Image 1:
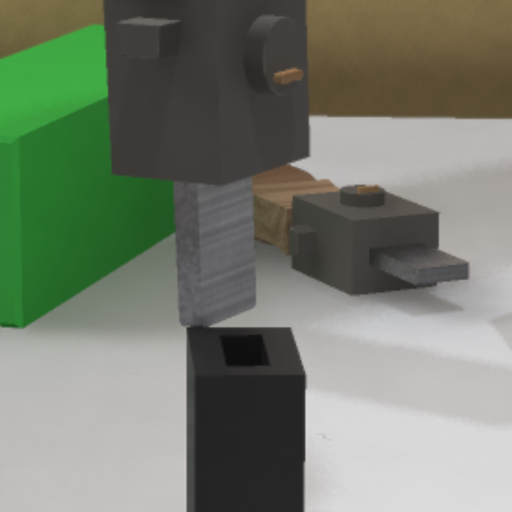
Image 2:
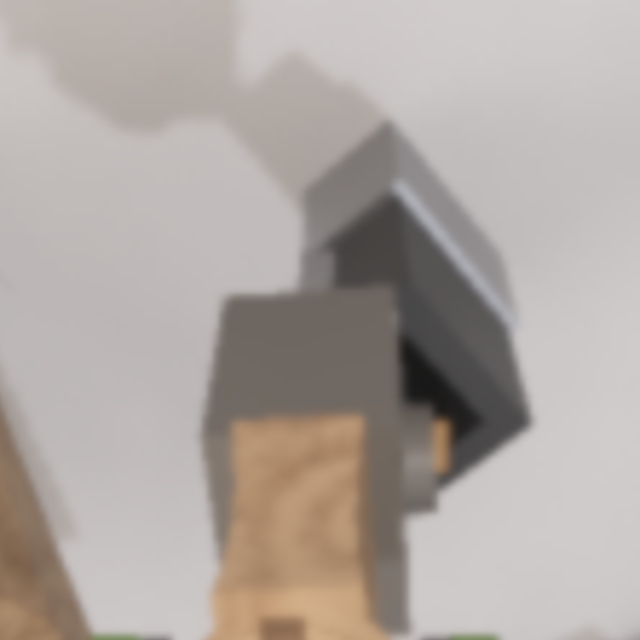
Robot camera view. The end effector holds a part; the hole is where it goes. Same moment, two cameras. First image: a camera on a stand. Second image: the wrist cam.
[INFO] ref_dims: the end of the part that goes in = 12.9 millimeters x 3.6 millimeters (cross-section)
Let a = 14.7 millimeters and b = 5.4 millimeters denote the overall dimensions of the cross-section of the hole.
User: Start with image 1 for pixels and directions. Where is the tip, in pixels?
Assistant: (218, 316)
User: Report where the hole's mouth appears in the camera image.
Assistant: (244, 350)
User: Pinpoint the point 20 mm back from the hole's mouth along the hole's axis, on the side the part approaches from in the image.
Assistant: (245, 192)
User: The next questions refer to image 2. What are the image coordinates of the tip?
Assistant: (322, 305)
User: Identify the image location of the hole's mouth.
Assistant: (427, 391)
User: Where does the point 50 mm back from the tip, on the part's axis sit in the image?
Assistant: (309, 560)
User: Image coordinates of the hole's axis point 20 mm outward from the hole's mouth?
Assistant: (440, 479)
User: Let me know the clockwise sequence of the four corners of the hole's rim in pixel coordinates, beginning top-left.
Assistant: (367, 359), (405, 330), (485, 422), (448, 449)
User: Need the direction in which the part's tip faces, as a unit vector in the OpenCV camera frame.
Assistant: [0.01, -0.62, 0.79]
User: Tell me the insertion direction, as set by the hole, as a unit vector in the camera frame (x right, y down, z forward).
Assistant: [-0.03, -0.60, 0.80]
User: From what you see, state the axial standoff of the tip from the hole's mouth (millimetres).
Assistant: 0.3 mm
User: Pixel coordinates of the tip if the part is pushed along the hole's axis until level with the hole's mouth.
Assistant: (322, 304)
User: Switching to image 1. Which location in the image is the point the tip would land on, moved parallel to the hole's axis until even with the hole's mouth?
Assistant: (218, 318)
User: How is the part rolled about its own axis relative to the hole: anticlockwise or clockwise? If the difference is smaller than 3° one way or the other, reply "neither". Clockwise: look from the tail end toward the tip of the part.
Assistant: clockwise
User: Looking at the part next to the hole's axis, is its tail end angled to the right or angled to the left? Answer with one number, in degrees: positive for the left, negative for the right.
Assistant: 2
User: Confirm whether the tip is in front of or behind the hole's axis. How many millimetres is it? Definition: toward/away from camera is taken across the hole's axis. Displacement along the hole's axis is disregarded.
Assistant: behind, 15.5 mm
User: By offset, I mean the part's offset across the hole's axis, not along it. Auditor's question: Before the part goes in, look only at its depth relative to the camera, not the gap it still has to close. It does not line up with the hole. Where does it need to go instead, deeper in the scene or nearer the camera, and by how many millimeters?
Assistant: Nearer the camera, 15.5 mm
